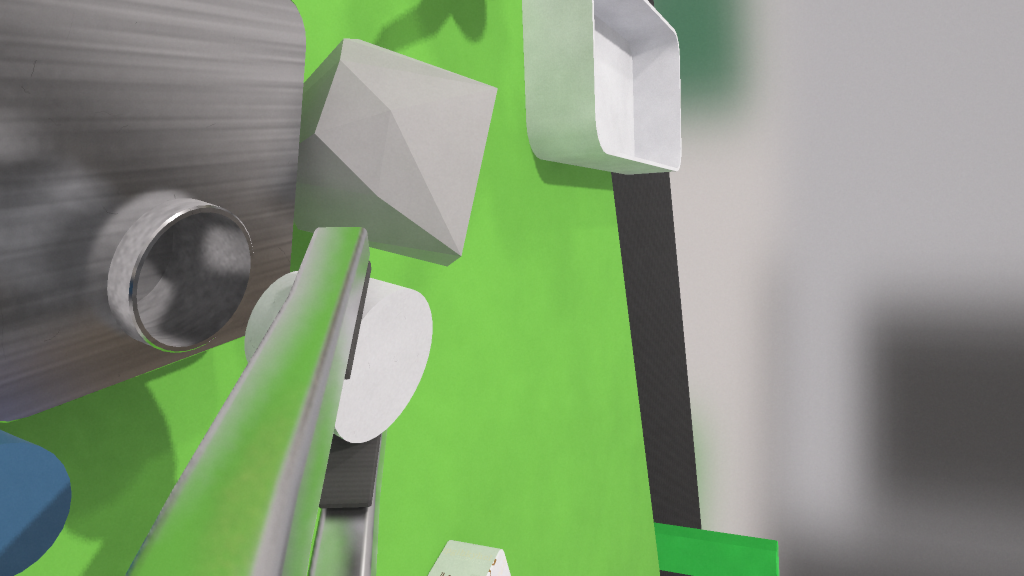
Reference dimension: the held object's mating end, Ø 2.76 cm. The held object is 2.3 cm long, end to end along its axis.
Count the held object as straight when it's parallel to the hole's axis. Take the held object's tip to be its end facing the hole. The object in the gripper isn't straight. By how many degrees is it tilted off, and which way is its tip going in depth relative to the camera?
2°, tip away from the camera

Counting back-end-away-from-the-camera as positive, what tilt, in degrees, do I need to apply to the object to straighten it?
2 degrees

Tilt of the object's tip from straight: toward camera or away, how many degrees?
Away, 2°

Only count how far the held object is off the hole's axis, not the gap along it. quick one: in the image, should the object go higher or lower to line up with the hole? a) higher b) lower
a

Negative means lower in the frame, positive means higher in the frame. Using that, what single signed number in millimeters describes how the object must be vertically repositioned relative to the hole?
+1.9 mm

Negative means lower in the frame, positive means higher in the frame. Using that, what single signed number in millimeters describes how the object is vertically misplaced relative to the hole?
-1.9 mm

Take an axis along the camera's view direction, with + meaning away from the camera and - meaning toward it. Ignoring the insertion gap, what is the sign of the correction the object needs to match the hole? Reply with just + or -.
-

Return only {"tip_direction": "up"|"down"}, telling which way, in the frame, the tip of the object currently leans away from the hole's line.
{"tip_direction": "up"}
